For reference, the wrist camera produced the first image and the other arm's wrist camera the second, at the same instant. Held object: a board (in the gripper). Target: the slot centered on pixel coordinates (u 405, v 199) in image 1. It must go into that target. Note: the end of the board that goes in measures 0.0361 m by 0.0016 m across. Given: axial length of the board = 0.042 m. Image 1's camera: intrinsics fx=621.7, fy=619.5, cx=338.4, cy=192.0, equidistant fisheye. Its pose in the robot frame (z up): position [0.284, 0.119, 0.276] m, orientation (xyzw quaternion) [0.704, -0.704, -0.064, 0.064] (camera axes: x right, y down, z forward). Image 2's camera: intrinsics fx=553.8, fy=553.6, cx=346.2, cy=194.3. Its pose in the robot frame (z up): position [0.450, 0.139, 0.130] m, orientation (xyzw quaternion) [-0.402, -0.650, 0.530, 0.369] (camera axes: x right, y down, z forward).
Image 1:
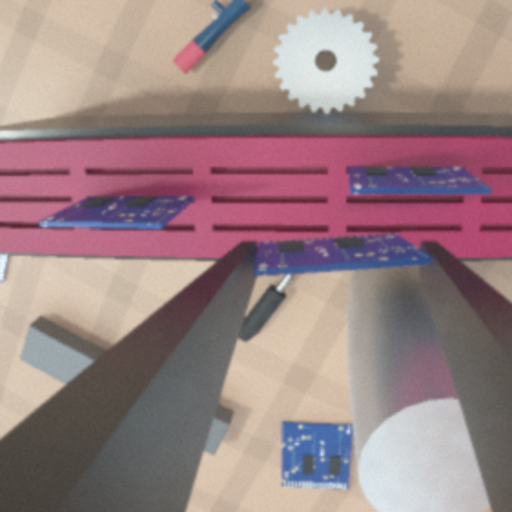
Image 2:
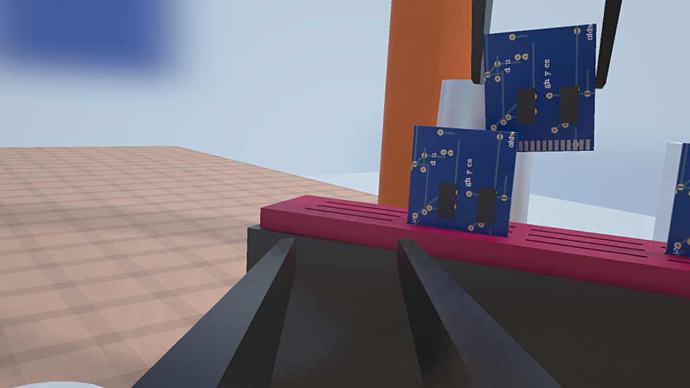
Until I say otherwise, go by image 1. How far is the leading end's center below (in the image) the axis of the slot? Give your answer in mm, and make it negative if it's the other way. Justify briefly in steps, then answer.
Leading end at [327, 240], slot at [405, 199]
Gap along the axis ≈ 29.2 mm
Pushed straight in, it lands at [329, 216]
Its miss has a component of 16.7 px down in the image
Scale that way ≈ 3.14 px/mm
Offset = 16.7 / 3.14 = 5.3 mm
So: 5.3
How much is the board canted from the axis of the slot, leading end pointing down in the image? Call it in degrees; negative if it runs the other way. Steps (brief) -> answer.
Leading end at [327, 240]
30 mm back along its center line: [338, 257]
If it were straight, that would be at [325, 274]
The difference has a component of 16.6 px up in the image
At about 4.36 px/mm, that's 16.6 / 4.36 = 3.8 mm
Its rear end leans asin(3.8 / 30) = 7° that way, so its leading end points down in the image
So: 7
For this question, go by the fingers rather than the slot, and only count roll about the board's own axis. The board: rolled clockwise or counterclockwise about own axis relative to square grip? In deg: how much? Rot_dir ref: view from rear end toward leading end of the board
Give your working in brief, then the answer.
Across its leading end, its midline runs from [259, 244] to [394, 235]
Square in the fingers, that would run from [259, 240] to [394, 239]
So it's rolled about 3° counterclockwise
So: counterclockwise, 3°
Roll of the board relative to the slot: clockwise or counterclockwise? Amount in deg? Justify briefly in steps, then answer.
Across its leading end, its midline runs from [259, 244] to [394, 235]
Matched to the slot, that would run from [259, 241] to [394, 238]
So it's rolled about 3° counterclockwise
So: counterclockwise, 3°
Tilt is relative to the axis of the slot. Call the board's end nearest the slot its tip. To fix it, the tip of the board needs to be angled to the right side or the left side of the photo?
It needs to be angled to the right side.
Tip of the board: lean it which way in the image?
Right
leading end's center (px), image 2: [538, 151]
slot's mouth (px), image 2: [461, 225]
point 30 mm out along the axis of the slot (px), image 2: [468, 144]
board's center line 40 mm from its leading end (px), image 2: [537, 35]
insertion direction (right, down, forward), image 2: [-0.05, 0.98, 0.17]
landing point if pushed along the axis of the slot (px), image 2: [529, 231]
